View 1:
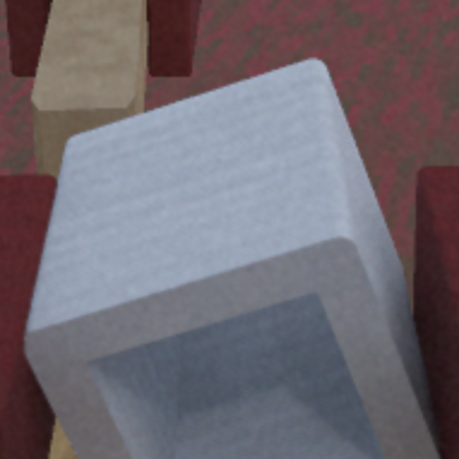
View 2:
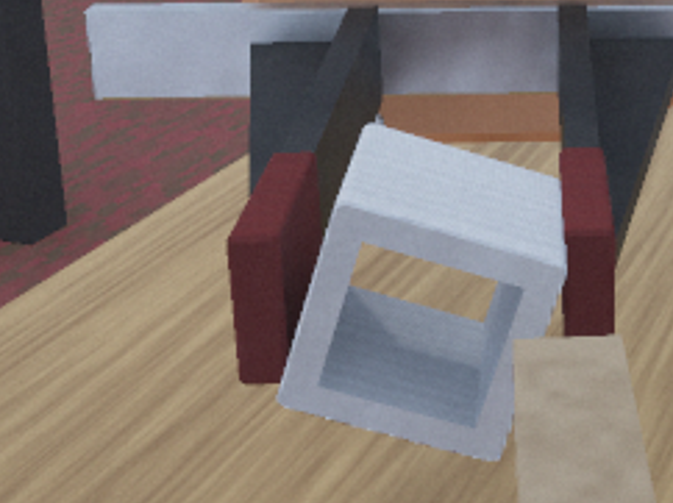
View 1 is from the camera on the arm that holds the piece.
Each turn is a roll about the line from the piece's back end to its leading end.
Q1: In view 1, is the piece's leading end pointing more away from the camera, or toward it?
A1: Away
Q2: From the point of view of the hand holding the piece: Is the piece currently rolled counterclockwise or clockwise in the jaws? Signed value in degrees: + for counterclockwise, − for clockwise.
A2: 19
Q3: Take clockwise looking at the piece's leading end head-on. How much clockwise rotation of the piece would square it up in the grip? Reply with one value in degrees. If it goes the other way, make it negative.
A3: -19
